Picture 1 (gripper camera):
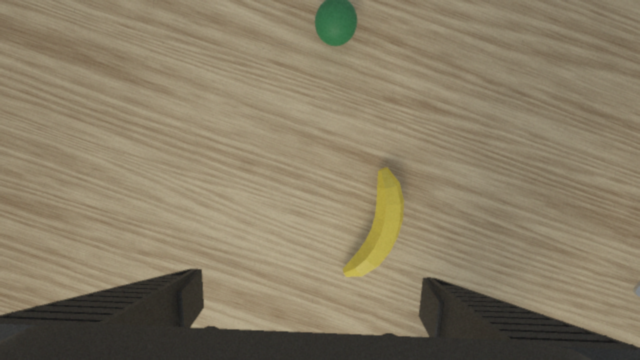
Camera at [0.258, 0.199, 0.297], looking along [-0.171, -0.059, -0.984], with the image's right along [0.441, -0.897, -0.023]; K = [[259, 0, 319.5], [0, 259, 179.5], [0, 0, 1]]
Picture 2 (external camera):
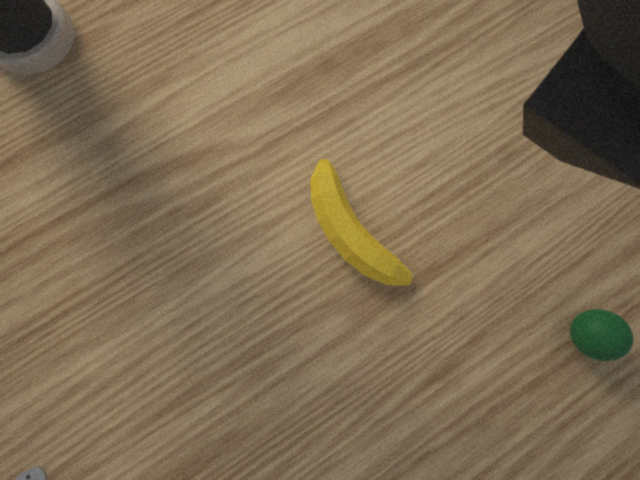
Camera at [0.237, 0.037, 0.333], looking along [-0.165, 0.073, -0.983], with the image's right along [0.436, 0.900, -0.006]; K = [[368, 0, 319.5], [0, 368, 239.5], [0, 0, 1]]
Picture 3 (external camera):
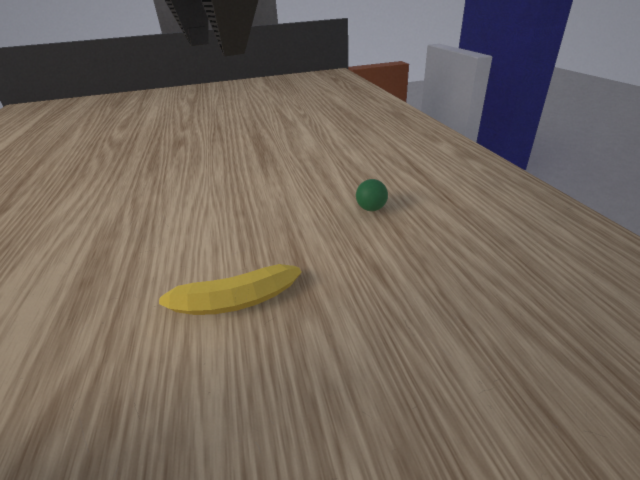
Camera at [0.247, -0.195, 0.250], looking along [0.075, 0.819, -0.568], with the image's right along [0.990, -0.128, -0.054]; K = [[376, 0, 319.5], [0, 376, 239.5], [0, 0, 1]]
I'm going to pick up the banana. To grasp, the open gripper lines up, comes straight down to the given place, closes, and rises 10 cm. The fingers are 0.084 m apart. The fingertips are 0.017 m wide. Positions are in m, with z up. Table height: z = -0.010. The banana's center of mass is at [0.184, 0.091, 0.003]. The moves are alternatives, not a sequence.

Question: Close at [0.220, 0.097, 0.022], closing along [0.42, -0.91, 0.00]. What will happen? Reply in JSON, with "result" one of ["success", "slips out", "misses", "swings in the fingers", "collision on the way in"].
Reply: {"result": "misses"}

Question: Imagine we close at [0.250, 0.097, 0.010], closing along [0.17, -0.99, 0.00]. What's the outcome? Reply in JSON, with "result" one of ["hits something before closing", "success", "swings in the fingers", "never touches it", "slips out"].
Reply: {"result": "slips out"}
